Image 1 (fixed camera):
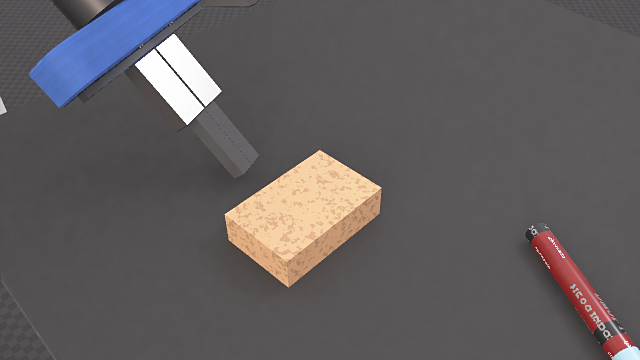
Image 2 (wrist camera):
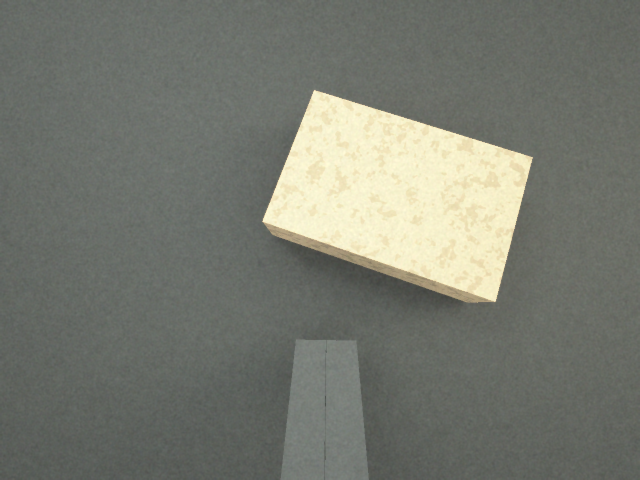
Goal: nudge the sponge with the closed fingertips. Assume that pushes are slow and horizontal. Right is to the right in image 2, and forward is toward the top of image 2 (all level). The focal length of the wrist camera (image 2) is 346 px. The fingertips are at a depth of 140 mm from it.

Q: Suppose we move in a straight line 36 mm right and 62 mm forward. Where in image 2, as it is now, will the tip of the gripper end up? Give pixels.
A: [407, 201]

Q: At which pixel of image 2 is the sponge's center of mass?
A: [392, 199]

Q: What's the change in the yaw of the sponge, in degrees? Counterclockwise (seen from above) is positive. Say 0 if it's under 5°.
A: 20
